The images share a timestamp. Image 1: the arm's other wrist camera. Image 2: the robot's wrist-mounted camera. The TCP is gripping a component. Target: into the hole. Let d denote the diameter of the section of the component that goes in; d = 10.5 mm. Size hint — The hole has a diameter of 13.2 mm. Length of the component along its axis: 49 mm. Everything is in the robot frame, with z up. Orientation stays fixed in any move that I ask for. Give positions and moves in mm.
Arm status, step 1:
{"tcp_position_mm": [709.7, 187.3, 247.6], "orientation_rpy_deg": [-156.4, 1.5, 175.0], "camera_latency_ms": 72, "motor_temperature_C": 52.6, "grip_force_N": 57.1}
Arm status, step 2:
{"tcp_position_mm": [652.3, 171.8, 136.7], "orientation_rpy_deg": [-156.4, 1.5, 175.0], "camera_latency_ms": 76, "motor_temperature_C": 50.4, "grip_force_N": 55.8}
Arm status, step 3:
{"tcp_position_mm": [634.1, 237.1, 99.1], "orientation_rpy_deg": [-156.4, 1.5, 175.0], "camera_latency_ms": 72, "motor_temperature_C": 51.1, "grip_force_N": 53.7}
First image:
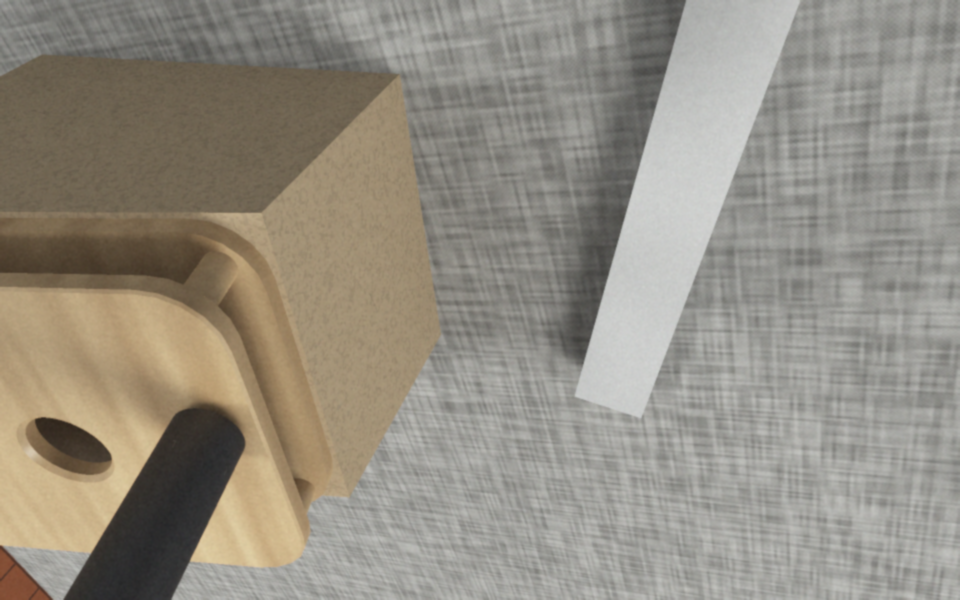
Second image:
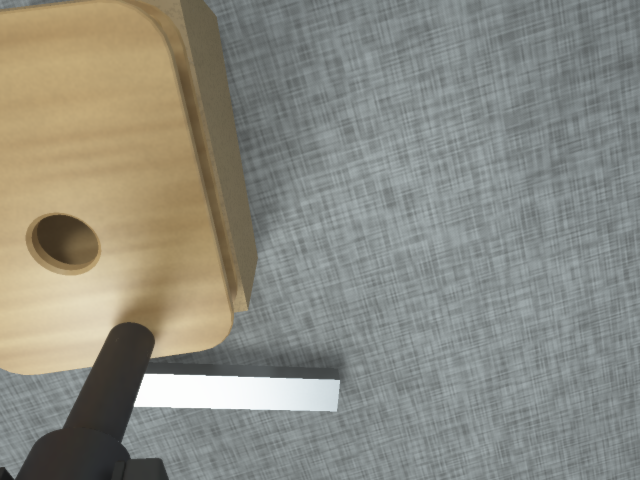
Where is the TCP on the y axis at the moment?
237.1
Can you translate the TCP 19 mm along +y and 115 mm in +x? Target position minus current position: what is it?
[115.0, 19.0, 0.0]
